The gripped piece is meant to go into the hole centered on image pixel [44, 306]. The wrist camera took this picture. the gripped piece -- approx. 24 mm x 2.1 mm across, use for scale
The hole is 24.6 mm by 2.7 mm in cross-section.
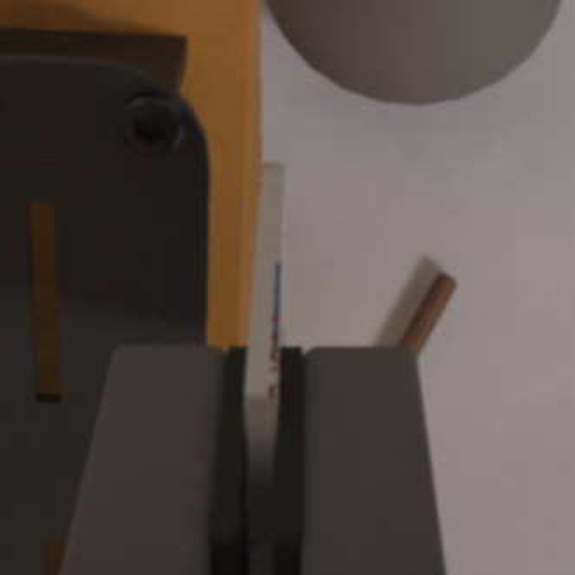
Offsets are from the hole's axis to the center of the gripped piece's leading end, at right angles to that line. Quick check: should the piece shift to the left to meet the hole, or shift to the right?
It should shift to the left.

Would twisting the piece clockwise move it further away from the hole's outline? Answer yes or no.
No

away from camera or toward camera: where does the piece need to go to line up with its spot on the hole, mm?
away from camera, 13 mm
